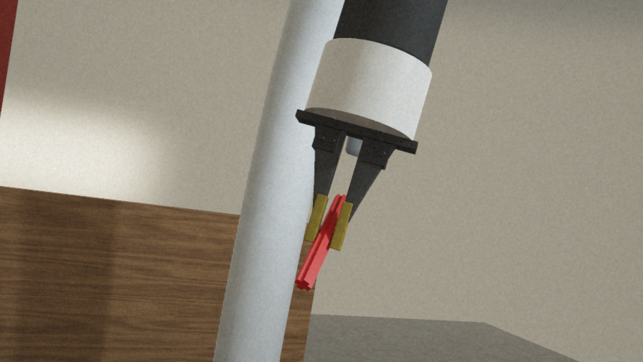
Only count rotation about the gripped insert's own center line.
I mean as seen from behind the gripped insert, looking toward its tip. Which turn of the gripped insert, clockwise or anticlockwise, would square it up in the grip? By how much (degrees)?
Clockwise, 26 degrees
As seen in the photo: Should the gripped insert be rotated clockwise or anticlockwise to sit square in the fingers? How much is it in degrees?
Anticlockwise, 26 degrees
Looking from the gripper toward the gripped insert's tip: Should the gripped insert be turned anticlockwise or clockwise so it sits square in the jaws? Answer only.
Clockwise
